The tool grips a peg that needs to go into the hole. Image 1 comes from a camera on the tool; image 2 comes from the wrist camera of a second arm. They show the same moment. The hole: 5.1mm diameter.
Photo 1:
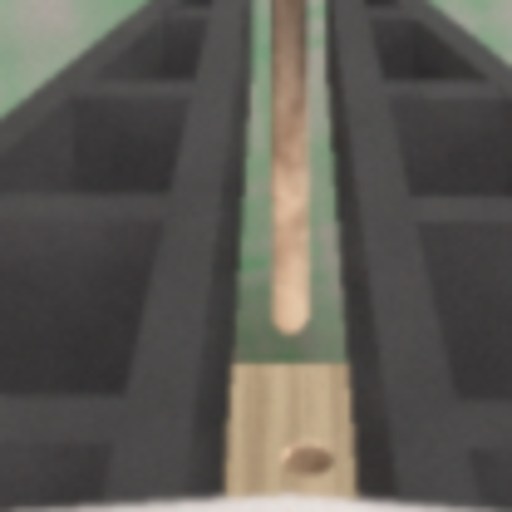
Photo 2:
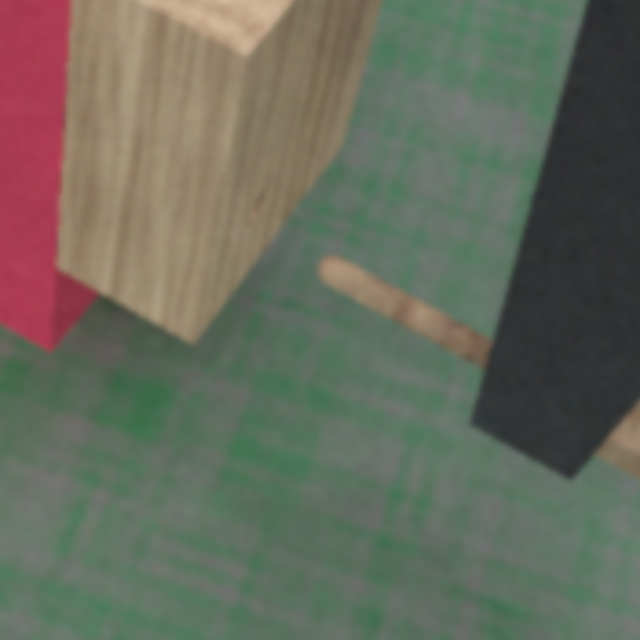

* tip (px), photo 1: (290, 329)
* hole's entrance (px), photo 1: (309, 457)
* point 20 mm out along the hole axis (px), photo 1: (308, 279)
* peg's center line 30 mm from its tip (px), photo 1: (289, 75)
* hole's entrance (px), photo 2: (257, 207)
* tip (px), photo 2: (319, 263)
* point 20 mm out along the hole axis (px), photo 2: (385, 276)
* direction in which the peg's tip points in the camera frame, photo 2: [-0.84, -0.48, 0.25]
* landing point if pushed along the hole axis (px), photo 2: (257, 229)
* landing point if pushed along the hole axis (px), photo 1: (290, 414)
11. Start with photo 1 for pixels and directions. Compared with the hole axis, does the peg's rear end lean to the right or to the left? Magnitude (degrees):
0 degrees
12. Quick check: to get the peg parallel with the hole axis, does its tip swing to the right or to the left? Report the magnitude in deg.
0 degrees
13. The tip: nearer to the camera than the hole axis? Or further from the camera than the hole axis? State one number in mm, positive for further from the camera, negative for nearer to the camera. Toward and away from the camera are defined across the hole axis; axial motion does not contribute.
+7.4
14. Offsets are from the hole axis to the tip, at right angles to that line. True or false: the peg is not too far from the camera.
False
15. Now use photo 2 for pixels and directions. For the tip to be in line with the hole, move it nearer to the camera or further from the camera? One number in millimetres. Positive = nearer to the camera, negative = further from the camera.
+7.2
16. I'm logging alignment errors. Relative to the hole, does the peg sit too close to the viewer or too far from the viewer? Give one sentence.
It sits too far from the viewer.
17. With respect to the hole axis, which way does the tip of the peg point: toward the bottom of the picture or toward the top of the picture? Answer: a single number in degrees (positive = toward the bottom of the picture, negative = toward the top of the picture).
0
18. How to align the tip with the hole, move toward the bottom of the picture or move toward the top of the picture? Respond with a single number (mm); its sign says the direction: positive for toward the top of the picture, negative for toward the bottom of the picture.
+2.7
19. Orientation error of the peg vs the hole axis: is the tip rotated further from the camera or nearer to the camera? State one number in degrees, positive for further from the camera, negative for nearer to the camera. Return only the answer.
0
